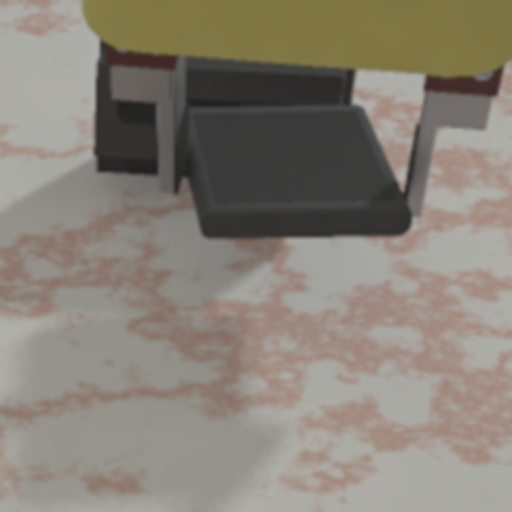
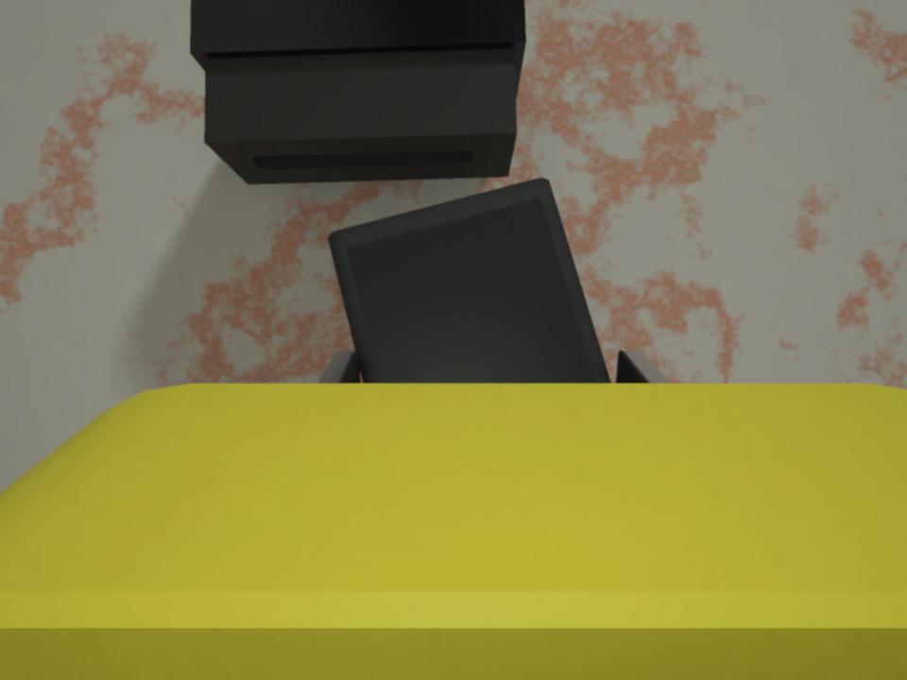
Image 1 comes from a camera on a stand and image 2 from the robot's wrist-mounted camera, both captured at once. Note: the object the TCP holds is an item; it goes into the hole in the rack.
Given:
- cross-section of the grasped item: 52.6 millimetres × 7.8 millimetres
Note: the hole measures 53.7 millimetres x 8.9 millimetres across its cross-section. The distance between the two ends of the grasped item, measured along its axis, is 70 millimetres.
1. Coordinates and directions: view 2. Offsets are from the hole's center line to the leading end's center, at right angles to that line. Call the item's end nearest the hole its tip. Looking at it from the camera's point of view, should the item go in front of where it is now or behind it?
behind
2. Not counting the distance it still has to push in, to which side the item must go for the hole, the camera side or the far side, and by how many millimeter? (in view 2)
To the far side, 8.1 mm.
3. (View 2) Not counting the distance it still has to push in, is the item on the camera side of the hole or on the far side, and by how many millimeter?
On the camera side, 8.1 mm.
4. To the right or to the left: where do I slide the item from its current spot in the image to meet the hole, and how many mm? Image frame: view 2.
To the left, 17.5 mm
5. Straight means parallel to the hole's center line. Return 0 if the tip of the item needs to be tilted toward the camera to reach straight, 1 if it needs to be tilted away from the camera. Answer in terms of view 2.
0
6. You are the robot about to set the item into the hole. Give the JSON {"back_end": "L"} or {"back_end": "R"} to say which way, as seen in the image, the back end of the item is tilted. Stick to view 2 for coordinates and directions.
{"back_end": "R"}
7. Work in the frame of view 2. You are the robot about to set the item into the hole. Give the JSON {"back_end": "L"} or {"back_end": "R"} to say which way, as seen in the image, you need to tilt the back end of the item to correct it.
{"back_end": "L"}
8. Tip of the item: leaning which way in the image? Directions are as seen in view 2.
Left
